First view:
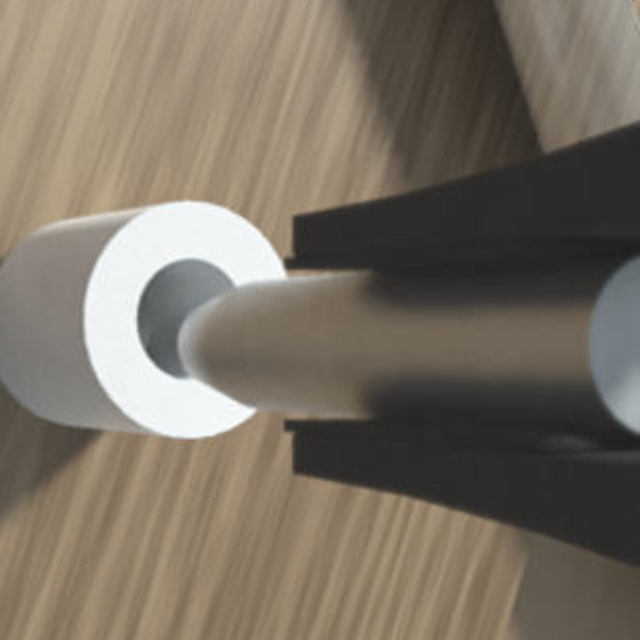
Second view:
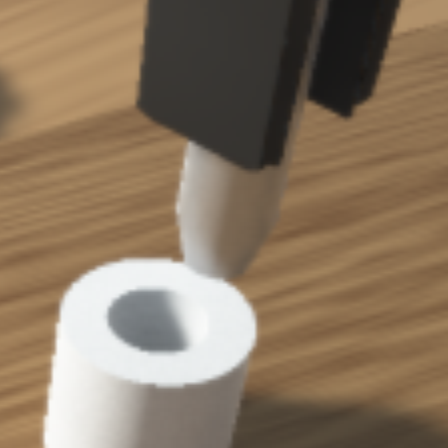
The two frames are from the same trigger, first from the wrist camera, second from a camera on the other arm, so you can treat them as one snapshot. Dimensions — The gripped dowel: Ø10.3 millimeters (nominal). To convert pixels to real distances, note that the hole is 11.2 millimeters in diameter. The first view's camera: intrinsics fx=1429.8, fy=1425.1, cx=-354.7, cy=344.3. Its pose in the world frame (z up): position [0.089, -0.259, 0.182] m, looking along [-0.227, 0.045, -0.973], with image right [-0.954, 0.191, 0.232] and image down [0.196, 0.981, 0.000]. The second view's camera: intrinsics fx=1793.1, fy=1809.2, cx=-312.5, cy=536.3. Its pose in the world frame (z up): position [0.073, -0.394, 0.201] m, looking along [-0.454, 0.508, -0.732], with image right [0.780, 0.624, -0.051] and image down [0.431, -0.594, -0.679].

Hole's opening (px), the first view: x=191, y=319
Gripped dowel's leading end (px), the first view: x=215, y=344
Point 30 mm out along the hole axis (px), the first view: x=450, y=312
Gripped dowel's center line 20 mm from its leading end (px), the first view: x=394, y=344
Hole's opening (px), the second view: x=157, y=319
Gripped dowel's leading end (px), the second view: x=217, y=259
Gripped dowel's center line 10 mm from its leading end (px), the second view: x=233, y=181
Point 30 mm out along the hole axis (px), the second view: x=200, y=86
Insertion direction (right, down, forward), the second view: [0.05, 0.68, 0.73]
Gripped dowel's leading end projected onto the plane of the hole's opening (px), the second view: x=202, y=329
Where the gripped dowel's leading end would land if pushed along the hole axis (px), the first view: x=147, y=344
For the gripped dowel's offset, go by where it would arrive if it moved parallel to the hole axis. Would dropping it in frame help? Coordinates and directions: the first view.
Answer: No
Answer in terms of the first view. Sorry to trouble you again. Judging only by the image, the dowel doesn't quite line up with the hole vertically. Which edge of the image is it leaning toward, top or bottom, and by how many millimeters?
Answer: Bottom, 2.2 mm
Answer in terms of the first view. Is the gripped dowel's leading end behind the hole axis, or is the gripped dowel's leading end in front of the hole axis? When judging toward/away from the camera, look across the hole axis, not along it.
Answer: In front
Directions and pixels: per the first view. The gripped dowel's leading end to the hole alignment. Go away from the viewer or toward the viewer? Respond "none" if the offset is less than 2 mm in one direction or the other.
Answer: Away
